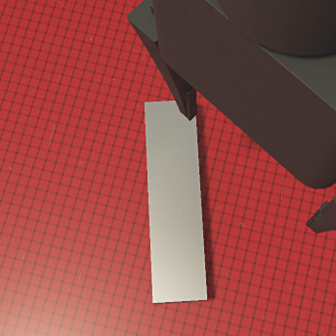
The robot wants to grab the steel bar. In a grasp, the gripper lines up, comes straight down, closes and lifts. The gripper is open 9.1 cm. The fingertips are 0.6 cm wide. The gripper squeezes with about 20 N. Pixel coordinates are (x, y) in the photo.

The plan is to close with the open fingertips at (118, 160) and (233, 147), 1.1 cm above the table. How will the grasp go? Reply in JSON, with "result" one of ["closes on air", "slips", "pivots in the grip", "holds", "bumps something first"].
{"result": "pivots in the grip"}
